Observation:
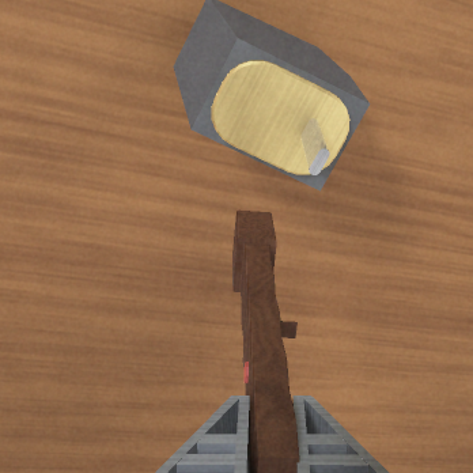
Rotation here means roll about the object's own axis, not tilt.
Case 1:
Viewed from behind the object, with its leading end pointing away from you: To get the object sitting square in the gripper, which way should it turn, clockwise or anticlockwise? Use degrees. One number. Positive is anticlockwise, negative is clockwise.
6
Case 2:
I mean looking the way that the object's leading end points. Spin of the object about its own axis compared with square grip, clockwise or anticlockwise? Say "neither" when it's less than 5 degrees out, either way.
Clockwise
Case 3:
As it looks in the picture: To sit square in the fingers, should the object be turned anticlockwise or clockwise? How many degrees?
Anticlockwise, 6 degrees
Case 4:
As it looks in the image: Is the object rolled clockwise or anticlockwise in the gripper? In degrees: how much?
Clockwise, 6 degrees
